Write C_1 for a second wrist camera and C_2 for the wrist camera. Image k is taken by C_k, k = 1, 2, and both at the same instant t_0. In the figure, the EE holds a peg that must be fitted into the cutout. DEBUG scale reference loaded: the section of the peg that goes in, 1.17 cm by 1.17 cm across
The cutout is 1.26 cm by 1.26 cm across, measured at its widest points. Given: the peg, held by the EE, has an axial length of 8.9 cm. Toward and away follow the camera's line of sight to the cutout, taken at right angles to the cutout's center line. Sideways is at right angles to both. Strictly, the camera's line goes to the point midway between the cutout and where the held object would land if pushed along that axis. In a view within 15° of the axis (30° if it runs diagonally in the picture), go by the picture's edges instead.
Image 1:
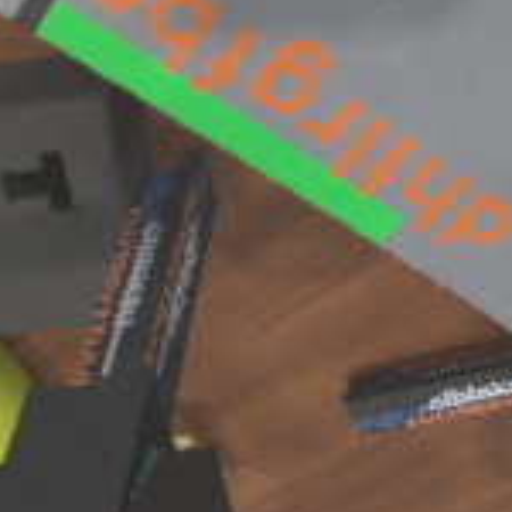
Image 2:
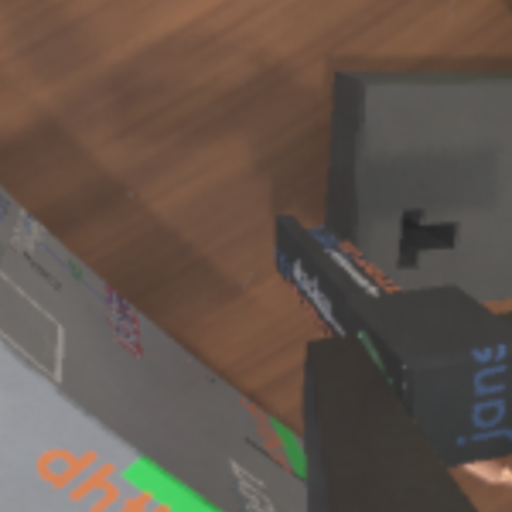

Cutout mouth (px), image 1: [35, 185]
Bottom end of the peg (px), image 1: [179, 179]
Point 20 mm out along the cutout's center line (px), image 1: [3, 246]
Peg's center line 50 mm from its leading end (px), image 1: [125, 365]
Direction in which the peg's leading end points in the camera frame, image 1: [-0.03, -0.65, 0.76]
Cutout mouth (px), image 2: [428, 238]
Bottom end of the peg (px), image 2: [303, 239]
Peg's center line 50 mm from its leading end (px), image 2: [374, 316]
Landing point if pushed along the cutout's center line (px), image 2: [301, 238]
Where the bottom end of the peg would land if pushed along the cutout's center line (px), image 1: [180, 176]

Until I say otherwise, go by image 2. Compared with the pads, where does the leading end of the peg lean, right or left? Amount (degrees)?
0 degrees

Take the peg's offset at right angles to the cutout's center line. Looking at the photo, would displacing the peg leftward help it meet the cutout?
No

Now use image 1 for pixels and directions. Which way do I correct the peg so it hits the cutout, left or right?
left
